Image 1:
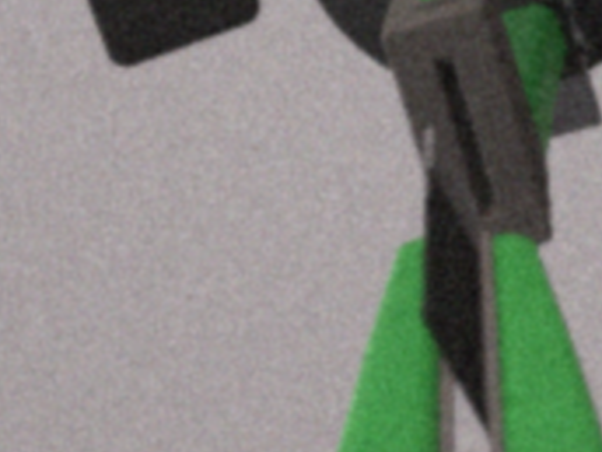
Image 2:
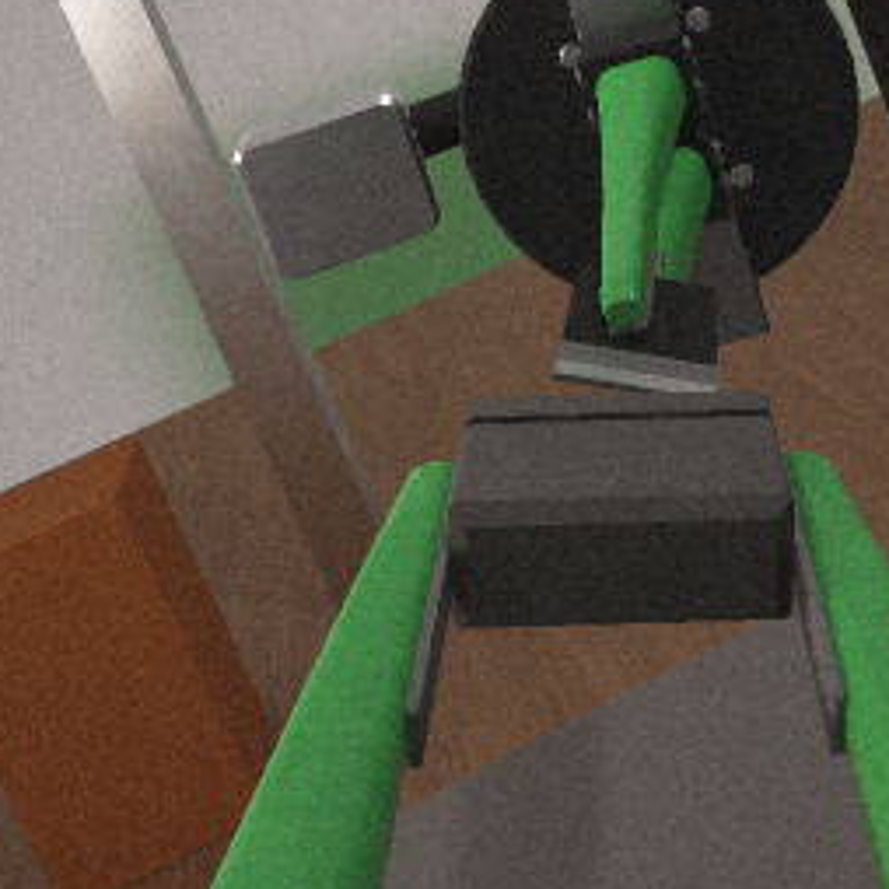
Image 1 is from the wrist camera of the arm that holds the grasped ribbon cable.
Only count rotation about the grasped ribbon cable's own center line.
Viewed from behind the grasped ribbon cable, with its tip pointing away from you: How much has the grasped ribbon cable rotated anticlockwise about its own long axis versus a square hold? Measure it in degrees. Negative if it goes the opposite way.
26
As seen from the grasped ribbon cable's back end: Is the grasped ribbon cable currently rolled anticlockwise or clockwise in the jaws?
anticlockwise
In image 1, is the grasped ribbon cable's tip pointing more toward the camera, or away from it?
away
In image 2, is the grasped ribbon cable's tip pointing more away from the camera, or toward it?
toward
